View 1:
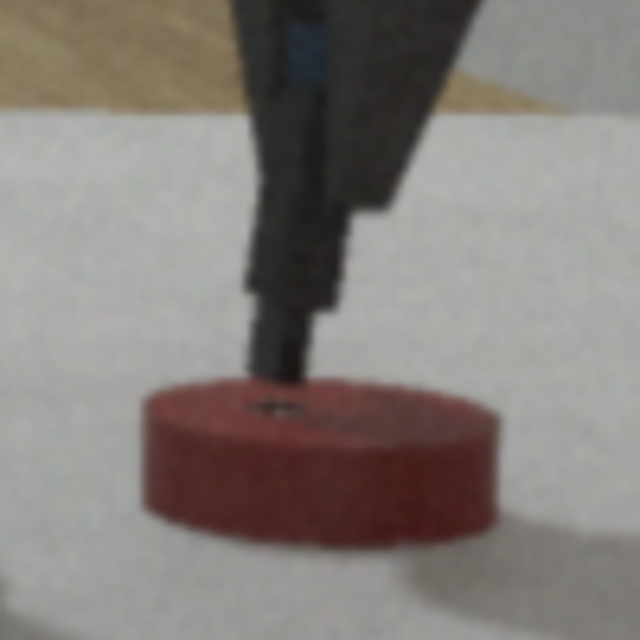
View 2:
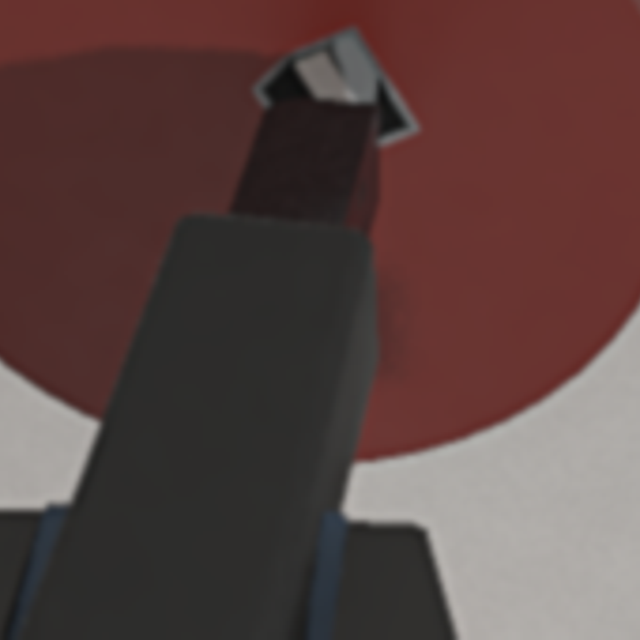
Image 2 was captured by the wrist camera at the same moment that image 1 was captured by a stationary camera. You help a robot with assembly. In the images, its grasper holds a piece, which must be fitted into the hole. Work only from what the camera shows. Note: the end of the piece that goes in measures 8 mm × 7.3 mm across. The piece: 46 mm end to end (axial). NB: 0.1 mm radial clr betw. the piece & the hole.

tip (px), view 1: [277, 380]
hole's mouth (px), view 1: [277, 407]
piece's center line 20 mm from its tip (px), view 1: [297, 251]
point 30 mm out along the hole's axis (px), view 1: [282, 210]
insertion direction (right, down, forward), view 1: [-0.03, 1.00, -0.01]
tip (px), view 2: [323, 142]
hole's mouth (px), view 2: [331, 101]
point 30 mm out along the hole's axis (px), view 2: [263, 464]
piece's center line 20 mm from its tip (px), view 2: [246, 399]
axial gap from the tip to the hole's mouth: 4 mm
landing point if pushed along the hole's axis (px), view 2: [331, 101]
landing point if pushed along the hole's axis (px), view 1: [277, 407]
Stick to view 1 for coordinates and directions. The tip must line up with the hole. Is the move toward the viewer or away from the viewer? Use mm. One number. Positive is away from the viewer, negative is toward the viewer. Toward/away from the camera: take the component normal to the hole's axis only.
0
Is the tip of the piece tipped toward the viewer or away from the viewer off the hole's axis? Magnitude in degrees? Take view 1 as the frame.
away, 1.9°
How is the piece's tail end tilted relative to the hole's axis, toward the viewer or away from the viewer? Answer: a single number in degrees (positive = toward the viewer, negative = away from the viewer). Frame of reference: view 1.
1.9
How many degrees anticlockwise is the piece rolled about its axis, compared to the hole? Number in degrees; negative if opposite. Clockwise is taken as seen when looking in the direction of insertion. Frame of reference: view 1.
-27.9
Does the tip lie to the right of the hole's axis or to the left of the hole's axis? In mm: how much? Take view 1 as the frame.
0 mm
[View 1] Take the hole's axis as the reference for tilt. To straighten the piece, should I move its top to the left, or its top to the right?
Top to the left
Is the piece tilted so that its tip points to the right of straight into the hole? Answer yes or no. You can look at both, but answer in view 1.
no
